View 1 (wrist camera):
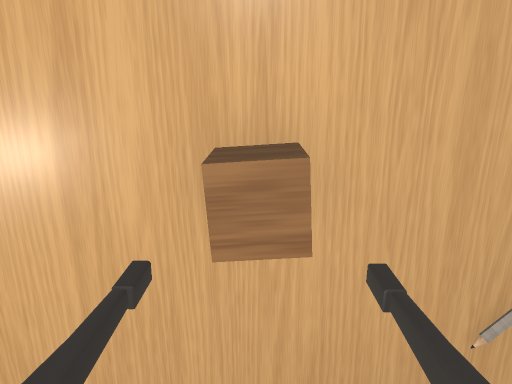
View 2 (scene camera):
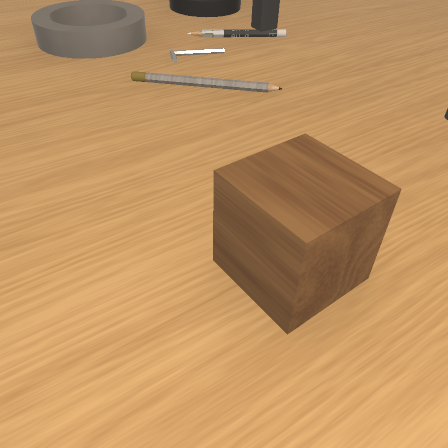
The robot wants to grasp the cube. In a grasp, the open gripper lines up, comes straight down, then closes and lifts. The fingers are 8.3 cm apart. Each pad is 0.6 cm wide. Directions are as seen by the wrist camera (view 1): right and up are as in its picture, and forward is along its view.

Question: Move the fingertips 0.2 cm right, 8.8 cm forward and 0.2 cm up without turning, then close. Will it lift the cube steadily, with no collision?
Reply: No

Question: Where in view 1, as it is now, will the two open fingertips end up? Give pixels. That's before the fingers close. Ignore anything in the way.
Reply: (195, 236) and (324, 237)

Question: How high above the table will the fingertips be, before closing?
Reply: 1.1 cm
